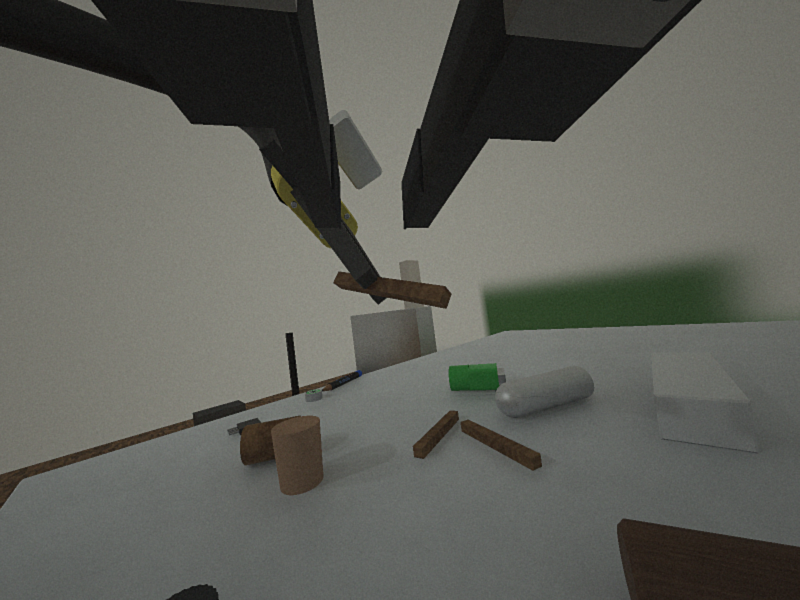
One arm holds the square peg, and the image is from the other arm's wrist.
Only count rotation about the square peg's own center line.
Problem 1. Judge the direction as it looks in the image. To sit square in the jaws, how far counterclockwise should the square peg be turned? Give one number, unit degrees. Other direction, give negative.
-9
